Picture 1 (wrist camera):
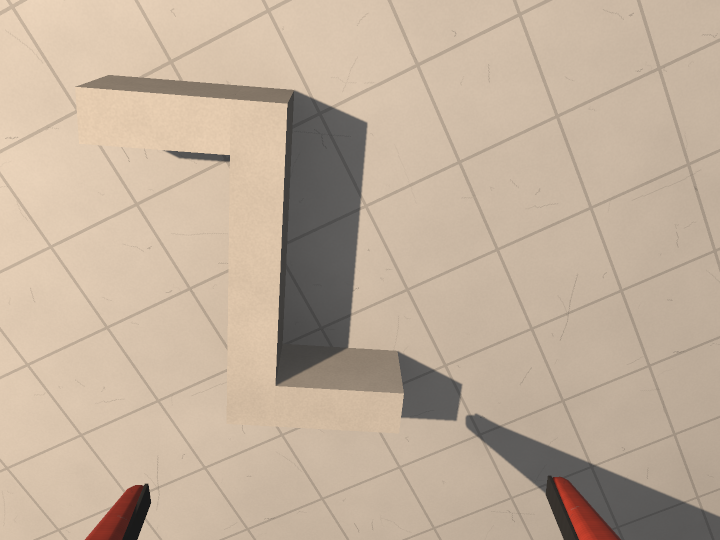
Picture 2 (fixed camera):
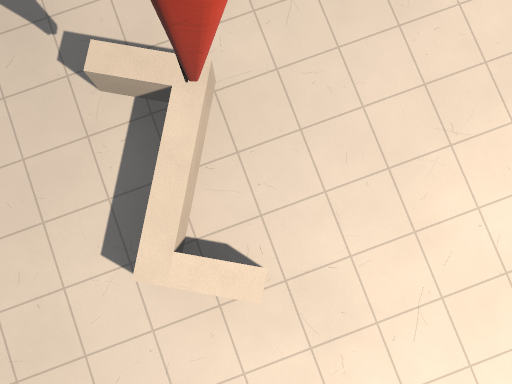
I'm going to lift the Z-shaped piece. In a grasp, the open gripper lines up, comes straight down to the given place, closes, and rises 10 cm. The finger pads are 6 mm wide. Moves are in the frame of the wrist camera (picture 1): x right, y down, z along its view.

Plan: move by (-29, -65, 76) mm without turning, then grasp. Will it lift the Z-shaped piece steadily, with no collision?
Yes

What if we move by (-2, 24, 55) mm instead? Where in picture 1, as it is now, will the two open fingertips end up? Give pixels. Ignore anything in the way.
(198, 512) and (491, 506)

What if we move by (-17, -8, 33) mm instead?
(124, 425) and (452, 419)
